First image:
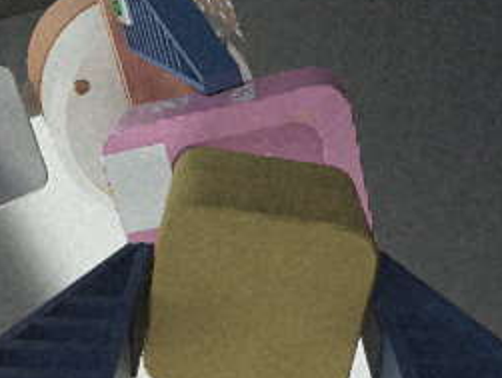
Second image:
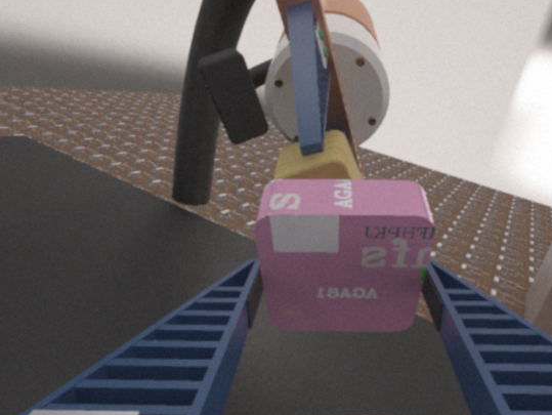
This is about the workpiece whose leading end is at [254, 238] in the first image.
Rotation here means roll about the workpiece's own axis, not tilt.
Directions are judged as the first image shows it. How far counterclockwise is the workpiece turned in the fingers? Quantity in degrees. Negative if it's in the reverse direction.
-7

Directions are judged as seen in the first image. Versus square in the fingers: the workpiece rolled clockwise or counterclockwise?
clockwise

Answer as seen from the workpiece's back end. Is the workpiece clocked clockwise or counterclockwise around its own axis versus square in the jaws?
clockwise

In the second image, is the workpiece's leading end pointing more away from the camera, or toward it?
toward

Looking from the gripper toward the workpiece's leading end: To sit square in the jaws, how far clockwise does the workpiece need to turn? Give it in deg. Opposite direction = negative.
-7

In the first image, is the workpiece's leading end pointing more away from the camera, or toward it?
away
